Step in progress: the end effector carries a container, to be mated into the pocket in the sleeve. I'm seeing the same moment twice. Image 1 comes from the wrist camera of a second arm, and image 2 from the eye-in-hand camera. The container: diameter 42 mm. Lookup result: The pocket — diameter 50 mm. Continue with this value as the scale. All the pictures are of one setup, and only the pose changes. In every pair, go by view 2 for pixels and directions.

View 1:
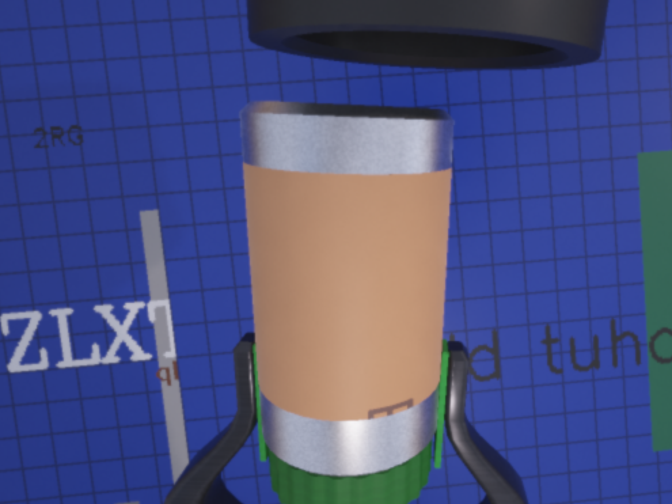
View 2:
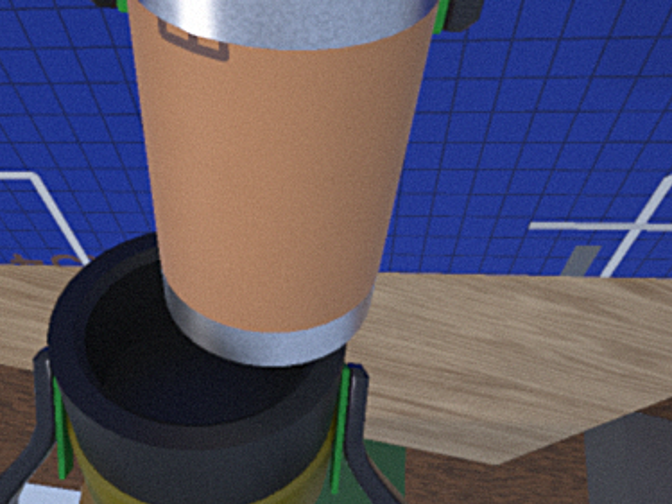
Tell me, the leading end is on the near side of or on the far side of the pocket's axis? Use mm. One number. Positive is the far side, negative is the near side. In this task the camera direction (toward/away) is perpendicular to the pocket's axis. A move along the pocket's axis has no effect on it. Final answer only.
-0.6
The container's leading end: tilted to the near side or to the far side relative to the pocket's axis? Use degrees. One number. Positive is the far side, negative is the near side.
0
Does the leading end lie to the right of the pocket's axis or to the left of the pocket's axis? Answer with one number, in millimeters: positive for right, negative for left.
14.7

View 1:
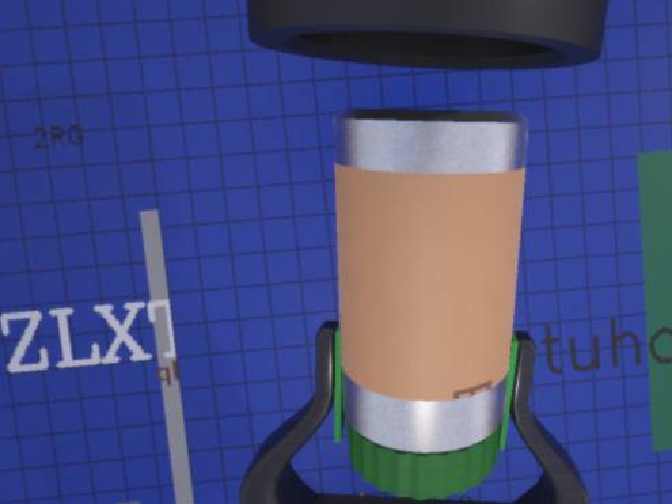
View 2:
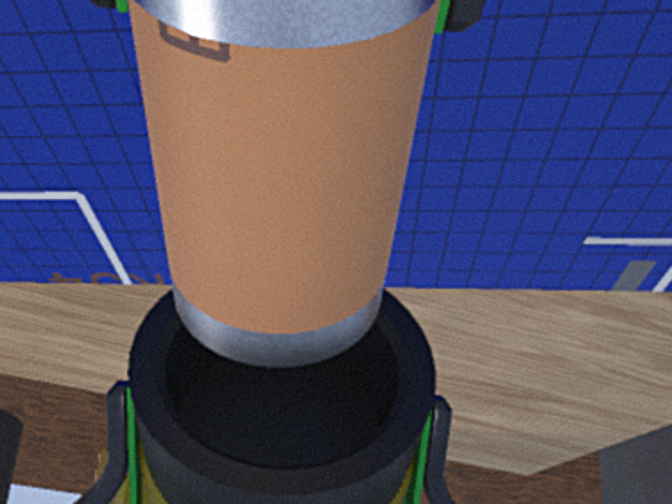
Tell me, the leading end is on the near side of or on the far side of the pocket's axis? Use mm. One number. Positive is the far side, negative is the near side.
8.8
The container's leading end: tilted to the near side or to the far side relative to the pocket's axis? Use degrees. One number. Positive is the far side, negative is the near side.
0
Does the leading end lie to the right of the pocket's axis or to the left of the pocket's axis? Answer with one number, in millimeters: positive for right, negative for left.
-2.0

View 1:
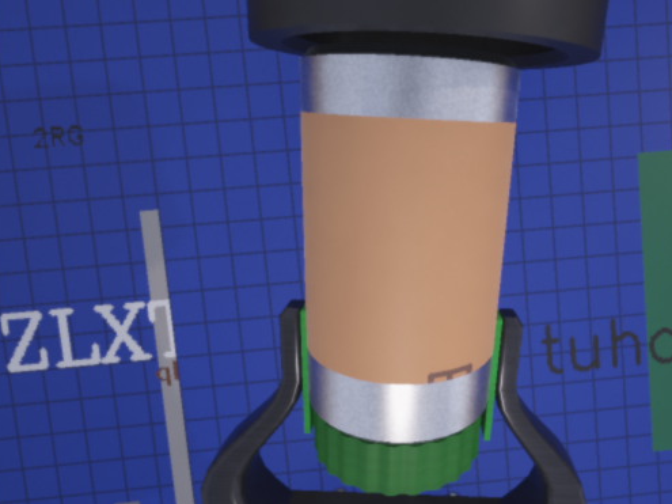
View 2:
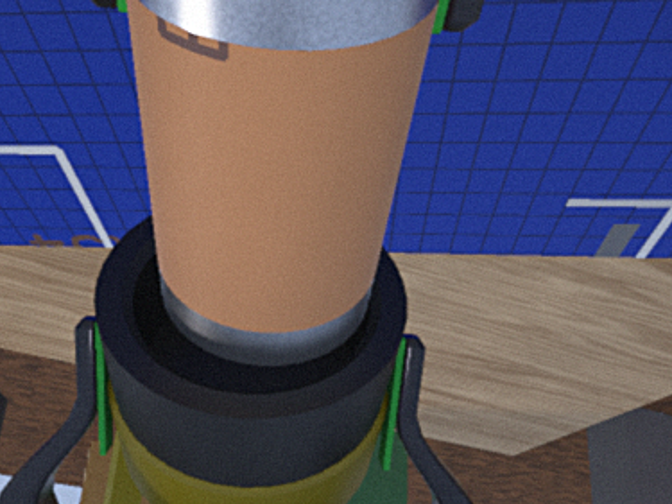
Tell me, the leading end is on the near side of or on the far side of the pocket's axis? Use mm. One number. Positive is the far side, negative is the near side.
-1.2
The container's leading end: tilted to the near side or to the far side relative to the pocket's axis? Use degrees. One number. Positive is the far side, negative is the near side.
0
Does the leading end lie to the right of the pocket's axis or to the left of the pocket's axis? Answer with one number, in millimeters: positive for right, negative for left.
2.7

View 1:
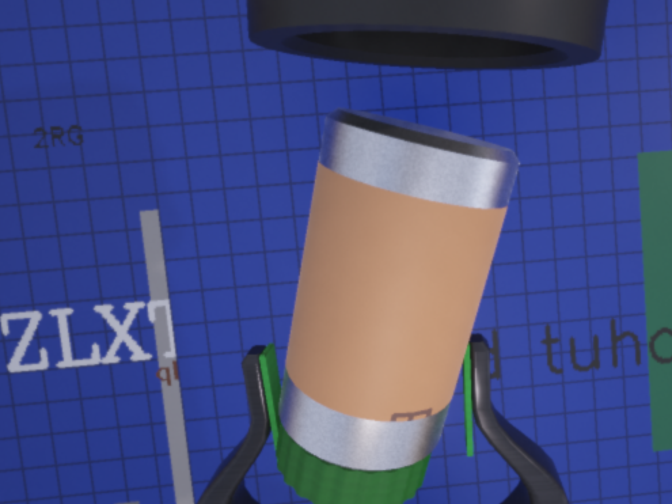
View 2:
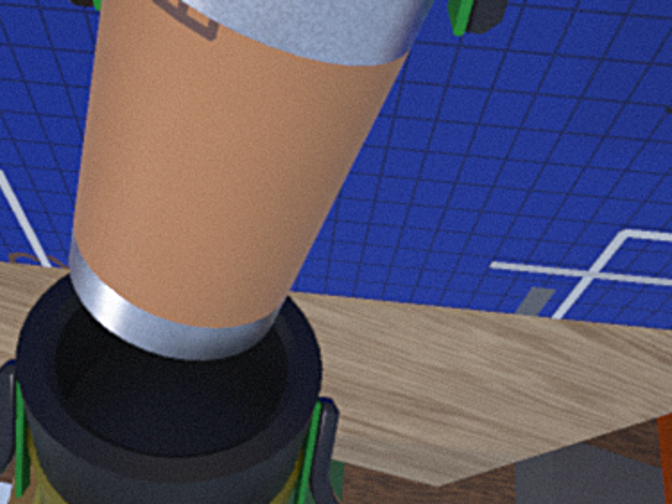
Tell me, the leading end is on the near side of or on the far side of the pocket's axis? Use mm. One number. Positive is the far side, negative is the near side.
5.6
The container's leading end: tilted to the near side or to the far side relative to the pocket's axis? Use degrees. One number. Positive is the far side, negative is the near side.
0
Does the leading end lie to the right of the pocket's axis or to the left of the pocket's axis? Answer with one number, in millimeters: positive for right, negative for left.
-0.5

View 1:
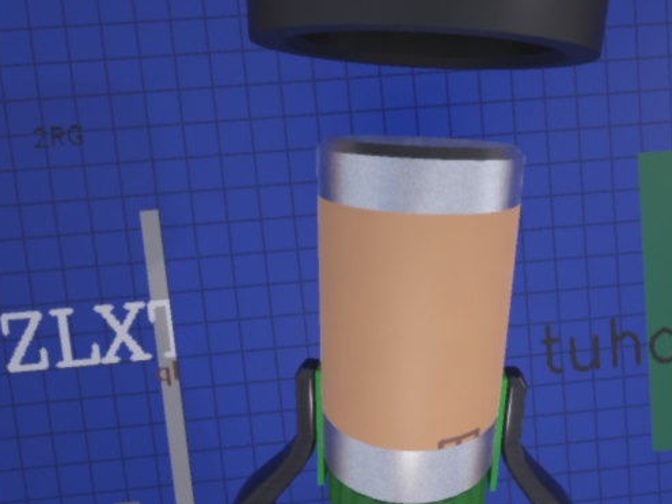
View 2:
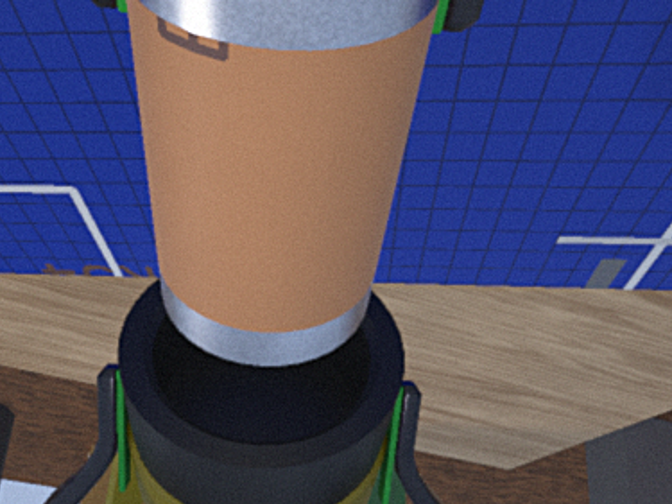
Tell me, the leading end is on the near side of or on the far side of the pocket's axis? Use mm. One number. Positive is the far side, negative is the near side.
0.0
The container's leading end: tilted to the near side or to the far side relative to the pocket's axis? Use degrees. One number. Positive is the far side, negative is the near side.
0
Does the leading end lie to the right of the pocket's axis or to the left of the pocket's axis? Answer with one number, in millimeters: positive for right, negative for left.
0.0

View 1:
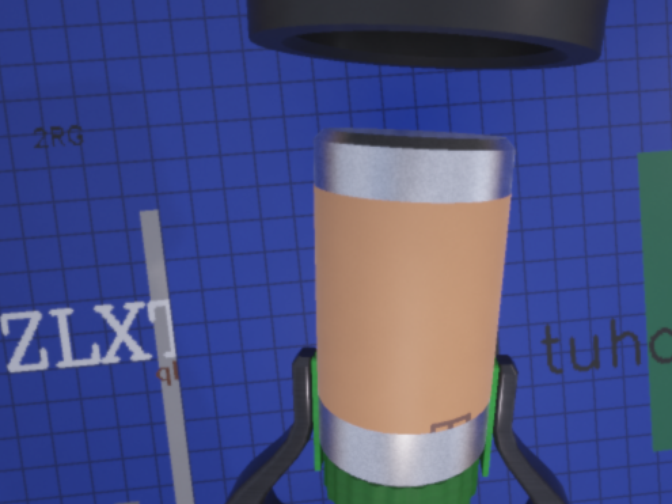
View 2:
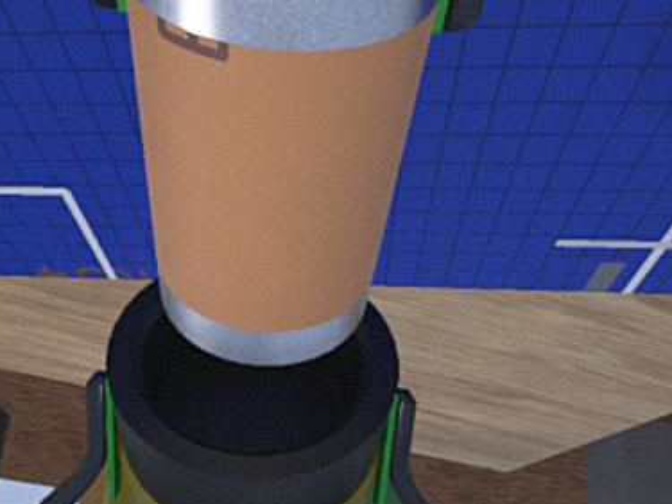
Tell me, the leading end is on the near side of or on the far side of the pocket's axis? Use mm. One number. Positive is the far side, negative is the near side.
3.7
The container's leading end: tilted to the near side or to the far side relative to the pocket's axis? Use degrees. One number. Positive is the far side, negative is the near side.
0
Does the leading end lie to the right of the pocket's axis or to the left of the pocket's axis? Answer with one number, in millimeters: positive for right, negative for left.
1.5
